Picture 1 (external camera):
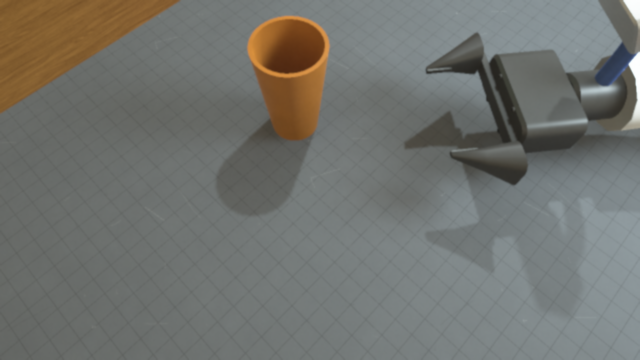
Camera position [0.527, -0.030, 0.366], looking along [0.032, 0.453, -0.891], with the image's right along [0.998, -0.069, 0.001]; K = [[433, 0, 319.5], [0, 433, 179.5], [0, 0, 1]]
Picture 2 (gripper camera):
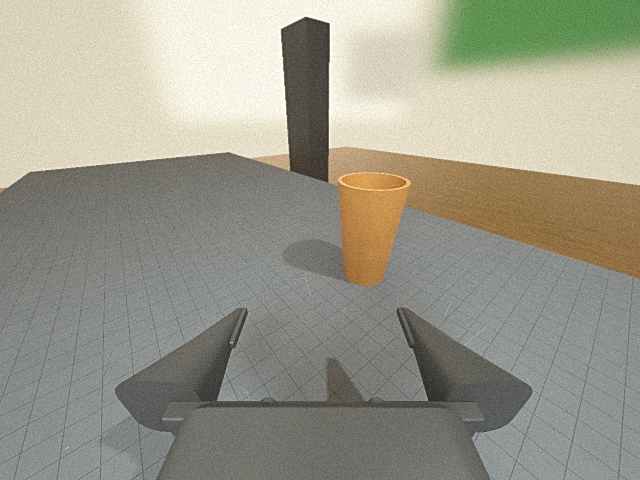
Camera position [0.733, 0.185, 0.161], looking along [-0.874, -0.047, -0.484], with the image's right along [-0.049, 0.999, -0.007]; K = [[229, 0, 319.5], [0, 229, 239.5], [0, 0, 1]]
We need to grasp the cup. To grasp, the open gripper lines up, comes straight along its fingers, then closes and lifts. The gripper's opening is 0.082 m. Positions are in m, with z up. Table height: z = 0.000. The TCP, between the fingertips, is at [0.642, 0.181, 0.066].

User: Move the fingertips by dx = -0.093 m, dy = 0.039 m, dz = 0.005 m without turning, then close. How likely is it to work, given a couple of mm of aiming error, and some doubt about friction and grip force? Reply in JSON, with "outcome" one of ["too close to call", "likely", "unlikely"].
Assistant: {"outcome": "unlikely"}

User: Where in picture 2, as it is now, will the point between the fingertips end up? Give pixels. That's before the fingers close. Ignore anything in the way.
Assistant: [370, 228]

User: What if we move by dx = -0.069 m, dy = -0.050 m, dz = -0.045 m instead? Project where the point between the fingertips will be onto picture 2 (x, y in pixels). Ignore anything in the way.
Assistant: [270, 287]

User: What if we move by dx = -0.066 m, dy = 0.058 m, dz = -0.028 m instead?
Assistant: [393, 278]

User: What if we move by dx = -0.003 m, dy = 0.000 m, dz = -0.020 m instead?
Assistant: [322, 329]

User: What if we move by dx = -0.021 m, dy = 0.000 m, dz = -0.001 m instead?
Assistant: [323, 285]

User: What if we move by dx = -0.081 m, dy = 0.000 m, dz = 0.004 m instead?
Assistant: [325, 235]

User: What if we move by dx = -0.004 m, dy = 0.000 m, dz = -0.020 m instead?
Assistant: [322, 329]

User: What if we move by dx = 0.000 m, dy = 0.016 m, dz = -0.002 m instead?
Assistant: [351, 313]

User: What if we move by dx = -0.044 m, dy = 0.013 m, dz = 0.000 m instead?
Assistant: [342, 264]
